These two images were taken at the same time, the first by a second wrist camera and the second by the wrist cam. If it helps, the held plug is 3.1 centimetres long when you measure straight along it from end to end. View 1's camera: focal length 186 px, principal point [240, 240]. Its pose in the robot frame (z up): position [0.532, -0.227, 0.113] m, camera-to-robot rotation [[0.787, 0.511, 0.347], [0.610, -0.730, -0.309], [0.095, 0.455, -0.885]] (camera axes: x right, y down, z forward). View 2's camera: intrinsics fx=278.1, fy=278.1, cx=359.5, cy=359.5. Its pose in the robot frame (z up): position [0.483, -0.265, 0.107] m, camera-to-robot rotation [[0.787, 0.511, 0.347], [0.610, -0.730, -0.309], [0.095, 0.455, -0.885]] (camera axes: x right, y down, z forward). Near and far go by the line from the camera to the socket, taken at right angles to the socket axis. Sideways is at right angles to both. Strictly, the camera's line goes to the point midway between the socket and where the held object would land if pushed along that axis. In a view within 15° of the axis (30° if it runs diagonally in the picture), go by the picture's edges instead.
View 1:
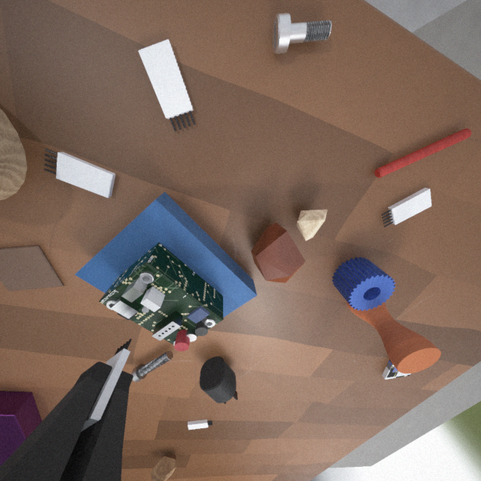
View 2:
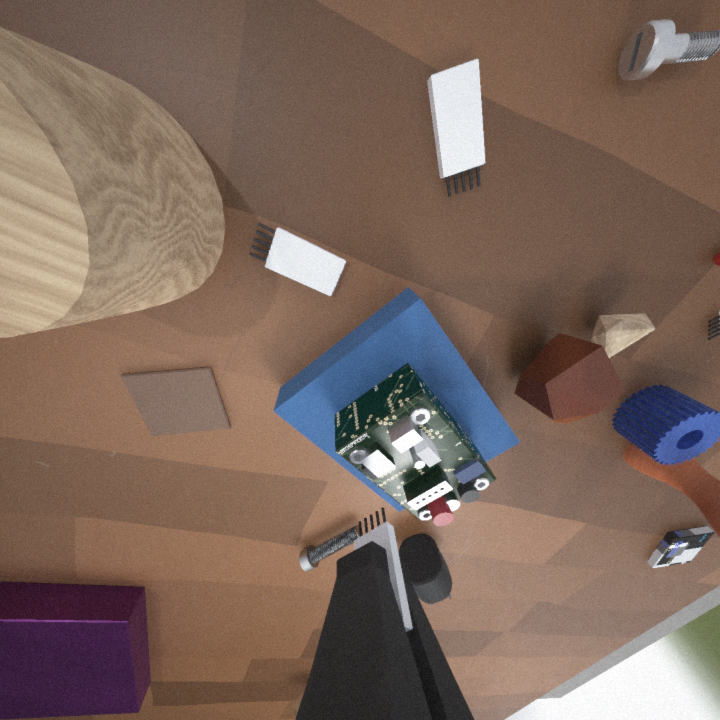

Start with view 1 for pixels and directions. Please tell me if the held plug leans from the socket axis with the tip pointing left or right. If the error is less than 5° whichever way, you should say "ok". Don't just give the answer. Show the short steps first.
Tip at [124, 344]
30 mm back along its center line: [86, 421]
If it were straight, that would be at [87, 421]
The difference has a component of 0.8 px left
At about 3.05 px/mm, that's 0.8 / 3.05 = 0.3 mm
Its rear end leans asin(0.3 / 30) = 1° that way, so its tip points right
Answer: ok
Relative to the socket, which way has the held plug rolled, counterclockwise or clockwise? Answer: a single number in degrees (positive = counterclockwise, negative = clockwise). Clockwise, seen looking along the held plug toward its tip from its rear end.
2
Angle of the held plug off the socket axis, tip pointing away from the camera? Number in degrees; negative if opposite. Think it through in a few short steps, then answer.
If it were straight, the held plug would be seen about 58° from end-on
It's seen about 59° from end-on
Its rear end leans 59 - 58 = 1° farther from the camera, so its tip points closer to the camera
Answer: -1
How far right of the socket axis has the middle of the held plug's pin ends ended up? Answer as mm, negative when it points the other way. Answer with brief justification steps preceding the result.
Tip at [124, 344], socket at [166, 331]
Gap along the axis ≈ 2.2 mm
Pushed straight in, it lands at [126, 340]
Its miss has a component of 34.3 px left
Scale that way ≈ 2.02 px/mm
Offset = 34.3 / 2.02 = 17.0 mm
Answer: -17.0
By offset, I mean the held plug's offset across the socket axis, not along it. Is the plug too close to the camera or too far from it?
Too far
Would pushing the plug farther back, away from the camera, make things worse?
Yes
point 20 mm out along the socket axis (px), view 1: [154, 373]
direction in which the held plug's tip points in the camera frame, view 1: [-0.08, -0.46, 0.88]
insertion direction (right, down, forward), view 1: [-0.10, -0.45, 0.89]
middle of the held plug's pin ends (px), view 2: [371, 515]
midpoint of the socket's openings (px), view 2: [429, 496]
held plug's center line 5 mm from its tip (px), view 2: [372, 529]
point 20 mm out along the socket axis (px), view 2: [452, 558]
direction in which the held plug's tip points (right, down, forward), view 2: [-0.08, -0.46, 0.88]
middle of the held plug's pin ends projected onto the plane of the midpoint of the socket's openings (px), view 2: [370, 509]
